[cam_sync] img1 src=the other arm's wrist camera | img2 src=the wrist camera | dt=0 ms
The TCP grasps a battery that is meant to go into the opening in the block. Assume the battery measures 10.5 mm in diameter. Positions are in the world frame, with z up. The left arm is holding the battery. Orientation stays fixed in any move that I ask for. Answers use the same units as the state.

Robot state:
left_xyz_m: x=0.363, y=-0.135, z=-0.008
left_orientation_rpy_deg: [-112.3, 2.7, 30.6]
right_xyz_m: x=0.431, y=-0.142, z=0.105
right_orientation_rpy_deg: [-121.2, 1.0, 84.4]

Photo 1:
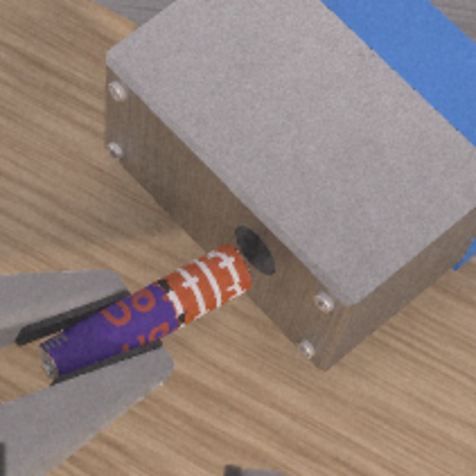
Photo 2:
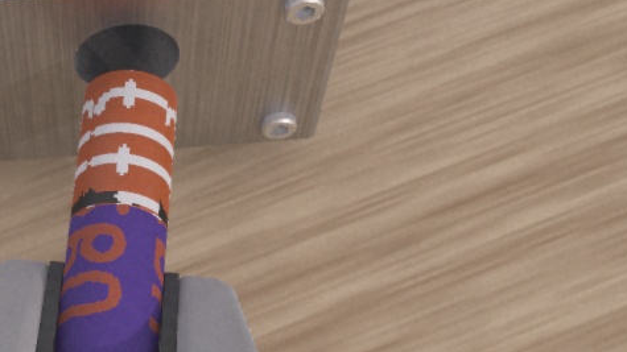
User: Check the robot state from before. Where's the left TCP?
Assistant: x=0.363, y=-0.135, z=-0.008
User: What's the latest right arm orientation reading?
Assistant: [-121.2, 1.0, 84.4]
